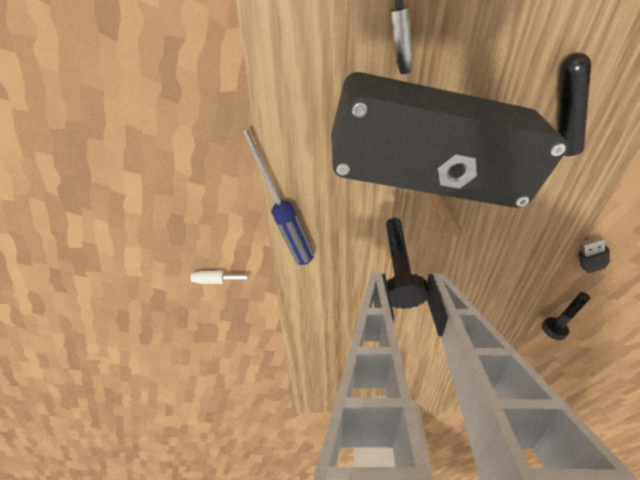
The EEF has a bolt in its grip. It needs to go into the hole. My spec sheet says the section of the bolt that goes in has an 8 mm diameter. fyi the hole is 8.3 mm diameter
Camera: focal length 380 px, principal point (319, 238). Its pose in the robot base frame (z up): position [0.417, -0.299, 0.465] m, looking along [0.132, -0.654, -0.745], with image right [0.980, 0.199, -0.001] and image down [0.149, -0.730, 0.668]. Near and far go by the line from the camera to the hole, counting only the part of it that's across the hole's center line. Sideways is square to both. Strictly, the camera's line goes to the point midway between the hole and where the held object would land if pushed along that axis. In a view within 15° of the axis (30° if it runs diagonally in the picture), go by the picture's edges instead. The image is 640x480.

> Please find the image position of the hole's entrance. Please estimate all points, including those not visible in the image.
(458, 172)
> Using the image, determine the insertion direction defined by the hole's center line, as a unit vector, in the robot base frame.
[0.00, 0.00, -1.00]
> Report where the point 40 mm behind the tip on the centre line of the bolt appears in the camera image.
(405, 287)
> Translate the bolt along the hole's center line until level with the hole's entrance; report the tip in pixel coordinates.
(391, 213)
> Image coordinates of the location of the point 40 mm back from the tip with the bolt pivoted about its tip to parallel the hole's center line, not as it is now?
(406, 280)
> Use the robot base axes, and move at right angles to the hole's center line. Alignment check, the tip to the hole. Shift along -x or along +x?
+x
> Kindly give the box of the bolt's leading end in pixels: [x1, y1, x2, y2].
[385, 217, 400, 227]
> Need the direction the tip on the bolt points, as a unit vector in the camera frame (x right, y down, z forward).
[0.00, -0.75, 0.66]
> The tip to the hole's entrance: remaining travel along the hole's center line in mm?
7.3 mm
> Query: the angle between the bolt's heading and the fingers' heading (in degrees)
13°
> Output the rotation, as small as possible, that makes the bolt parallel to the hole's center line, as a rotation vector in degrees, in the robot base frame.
[-7, -2, 0]
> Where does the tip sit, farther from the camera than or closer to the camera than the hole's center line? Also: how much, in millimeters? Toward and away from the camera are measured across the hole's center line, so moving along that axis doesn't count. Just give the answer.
farther, 10.5 mm
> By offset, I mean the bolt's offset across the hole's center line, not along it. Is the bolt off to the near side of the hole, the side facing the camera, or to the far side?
far
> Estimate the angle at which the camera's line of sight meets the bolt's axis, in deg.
47°
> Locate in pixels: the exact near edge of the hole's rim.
(456, 165)
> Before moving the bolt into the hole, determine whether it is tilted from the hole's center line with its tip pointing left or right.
right
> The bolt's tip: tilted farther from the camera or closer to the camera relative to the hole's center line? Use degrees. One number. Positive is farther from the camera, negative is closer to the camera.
-6
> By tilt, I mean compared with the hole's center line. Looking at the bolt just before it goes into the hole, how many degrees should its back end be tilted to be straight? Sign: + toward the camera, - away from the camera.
+6°
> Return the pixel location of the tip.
(393, 222)
